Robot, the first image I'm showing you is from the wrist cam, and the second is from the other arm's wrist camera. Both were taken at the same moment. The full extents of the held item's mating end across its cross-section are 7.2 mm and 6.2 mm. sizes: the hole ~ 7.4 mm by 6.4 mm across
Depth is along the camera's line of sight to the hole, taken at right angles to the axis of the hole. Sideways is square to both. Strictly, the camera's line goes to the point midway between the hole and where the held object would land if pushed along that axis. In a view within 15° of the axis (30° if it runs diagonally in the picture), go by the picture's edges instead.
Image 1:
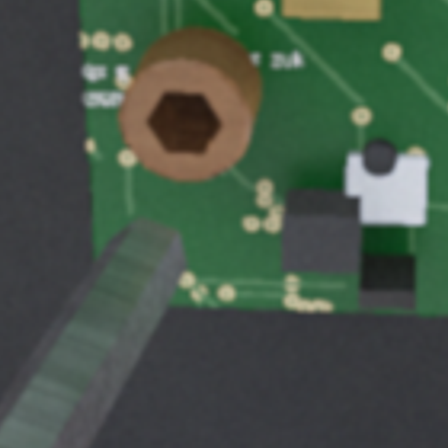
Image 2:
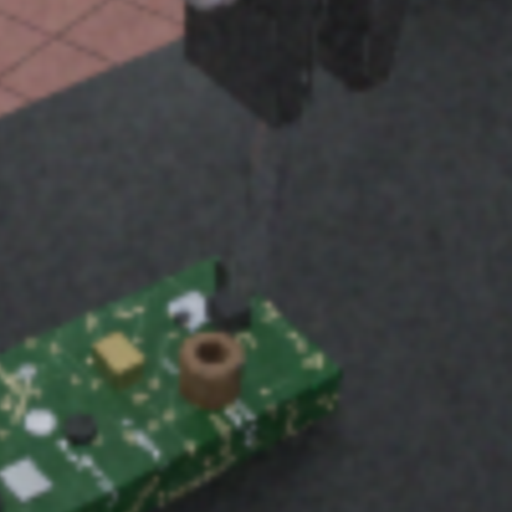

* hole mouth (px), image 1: x=184, y=123
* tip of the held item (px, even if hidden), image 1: x=150, y=250
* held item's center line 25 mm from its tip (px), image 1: x=54, y=408
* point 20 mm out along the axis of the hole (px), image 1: x=147, y=216
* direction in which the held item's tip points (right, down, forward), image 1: [0.10, -0.39, 0.92]
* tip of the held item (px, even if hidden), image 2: x=244, y=287
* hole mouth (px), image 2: x=212, y=352
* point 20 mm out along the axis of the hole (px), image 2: x=219, y=276
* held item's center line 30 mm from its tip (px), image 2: x=268, y=172
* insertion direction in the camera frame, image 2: [-0.05, 0.68, 0.73]
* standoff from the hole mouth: 14.8 mm
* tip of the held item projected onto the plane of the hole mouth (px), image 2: x=238, y=343
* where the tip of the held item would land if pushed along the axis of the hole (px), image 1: x=177, y=179
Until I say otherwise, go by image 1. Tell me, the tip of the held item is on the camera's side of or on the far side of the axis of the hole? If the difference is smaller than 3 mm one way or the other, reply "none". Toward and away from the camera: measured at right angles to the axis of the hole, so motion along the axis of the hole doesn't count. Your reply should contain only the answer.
far side
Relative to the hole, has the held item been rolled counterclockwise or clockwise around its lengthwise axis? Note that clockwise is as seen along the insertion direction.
clockwise
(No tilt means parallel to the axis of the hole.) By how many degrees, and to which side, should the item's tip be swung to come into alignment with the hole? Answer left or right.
6 degrees, left
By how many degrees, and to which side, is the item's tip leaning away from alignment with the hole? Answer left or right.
6 degrees, right
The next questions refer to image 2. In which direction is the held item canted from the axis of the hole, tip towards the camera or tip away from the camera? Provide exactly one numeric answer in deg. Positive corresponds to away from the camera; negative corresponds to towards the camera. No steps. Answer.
+5
